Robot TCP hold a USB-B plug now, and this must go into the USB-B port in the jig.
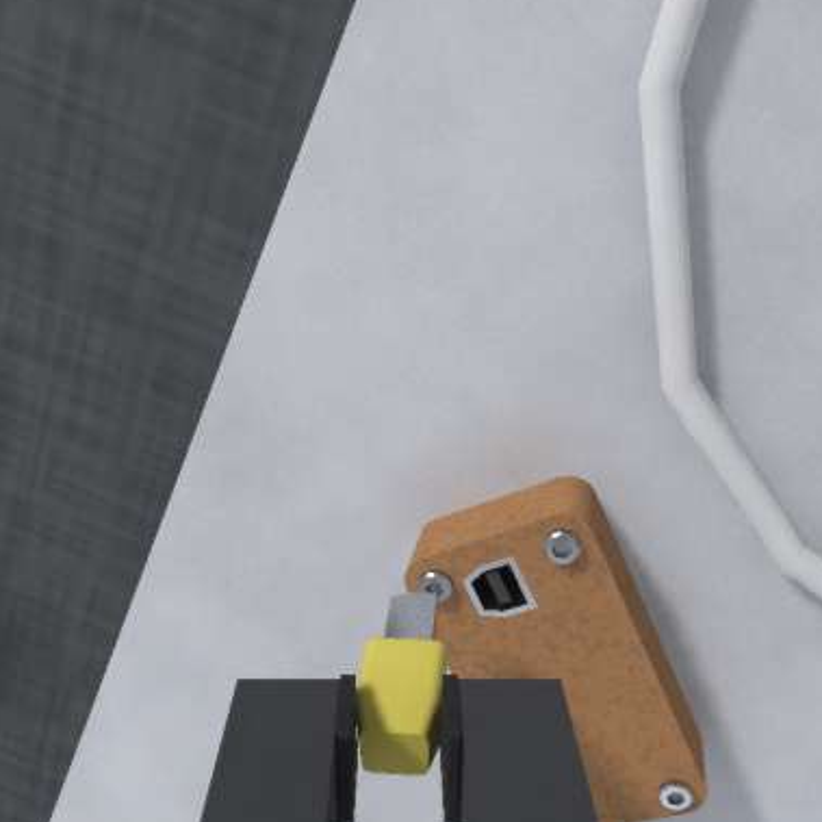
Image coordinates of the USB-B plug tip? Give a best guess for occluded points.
[414, 610]
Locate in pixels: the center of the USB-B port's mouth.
[498, 590]
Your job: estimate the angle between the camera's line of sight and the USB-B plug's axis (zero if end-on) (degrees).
43
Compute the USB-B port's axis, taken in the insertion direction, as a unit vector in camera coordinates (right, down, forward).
[0.20, -0.47, 0.86]
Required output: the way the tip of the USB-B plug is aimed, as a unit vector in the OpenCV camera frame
[0.11, -0.61, 0.79]
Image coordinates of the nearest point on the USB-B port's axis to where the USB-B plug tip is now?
[488, 633]
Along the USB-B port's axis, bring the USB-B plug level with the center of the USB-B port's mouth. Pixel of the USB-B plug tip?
[428, 568]
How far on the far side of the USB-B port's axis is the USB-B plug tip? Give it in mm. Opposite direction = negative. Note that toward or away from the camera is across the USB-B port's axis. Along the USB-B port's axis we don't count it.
0
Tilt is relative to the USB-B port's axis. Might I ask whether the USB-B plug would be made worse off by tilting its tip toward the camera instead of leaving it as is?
Yes
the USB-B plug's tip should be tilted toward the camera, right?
no
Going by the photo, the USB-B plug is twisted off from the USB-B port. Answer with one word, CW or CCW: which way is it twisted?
CW
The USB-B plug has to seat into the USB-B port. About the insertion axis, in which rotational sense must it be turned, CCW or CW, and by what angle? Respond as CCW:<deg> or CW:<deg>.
CCW:26
